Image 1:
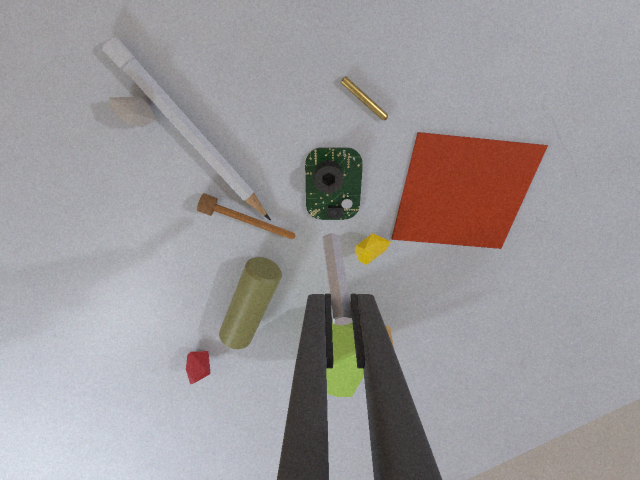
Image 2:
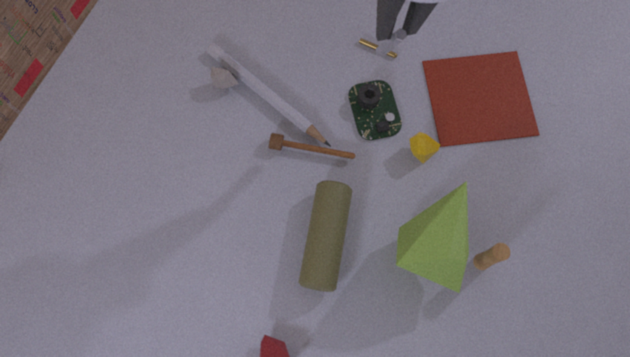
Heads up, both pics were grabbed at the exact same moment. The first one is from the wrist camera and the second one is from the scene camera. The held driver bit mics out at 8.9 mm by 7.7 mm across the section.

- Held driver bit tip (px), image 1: (330, 238)
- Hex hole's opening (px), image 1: (328, 180)
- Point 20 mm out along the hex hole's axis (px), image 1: (329, 193)
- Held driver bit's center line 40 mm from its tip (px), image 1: (341, 313)
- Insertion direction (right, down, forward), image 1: [0.00, -0.54, 0.84]
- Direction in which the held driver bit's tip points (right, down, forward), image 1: [-0.09, -0.76, 0.64]
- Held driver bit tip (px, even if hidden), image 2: (380, 51)
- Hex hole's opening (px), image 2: (369, 93)
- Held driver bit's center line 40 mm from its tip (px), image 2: (399, 35)
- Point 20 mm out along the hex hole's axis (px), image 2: (372, 82)
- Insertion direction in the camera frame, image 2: [-0.03, 0.30, 0.95]
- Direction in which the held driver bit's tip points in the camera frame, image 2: [-0.18, 0.03, 0.98]
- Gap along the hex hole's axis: 6.91 cm
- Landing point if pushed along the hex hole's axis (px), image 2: (369, 94)
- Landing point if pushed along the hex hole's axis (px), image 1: (328, 181)

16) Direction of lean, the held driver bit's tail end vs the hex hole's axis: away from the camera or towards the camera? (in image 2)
Towards

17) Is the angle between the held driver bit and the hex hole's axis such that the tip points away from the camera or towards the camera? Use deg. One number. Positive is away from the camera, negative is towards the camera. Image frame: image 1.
-18

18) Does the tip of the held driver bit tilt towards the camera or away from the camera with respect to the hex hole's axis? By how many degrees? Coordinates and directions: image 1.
Towards, 18°
